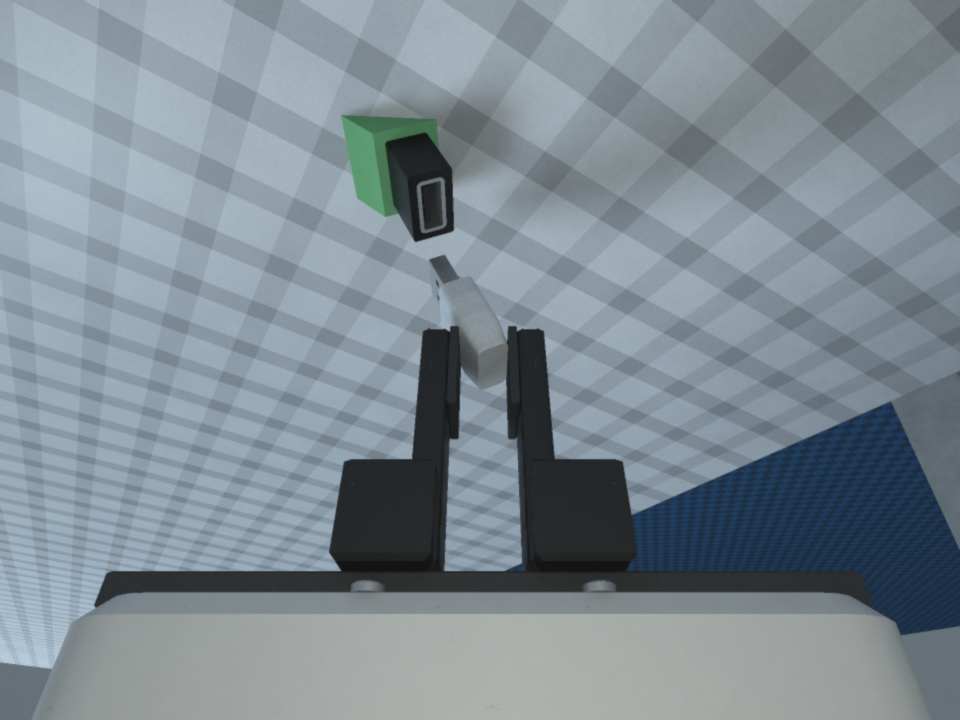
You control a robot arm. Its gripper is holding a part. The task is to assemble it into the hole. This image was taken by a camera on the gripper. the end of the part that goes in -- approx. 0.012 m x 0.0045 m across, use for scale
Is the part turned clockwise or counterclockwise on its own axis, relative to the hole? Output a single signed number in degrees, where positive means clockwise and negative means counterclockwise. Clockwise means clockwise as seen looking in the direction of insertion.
-1

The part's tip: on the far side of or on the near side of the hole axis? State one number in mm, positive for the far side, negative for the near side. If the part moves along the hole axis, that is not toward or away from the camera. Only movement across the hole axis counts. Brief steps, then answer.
Leading end at (438, 273), hole at (432, 206)
Gap along the axis ≈ 0.2 mm
Pushed straight in, it lands at (437, 273)
Its miss has a component of 59.9 px to the far side
Scale that way ≈ 3.06 px/mm
Offset = 59.9 / 3.06 = 19.6 mm
Answer: 19.6

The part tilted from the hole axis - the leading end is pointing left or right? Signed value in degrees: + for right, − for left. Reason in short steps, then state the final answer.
Leading end at (438, 273)
30 mm back along its center line: (487, 358)
If it were straight, that would be at (486, 358)
The difference has a component of 0.6 px right
At about 4.41 px/mm, that's 0.6 / 4.41 = 0.1 mm
Its tail end leans asin(0.1 / 30) = 0° that way
Answer: 0
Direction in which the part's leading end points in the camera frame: [-0.42, -0.72, 0.55]
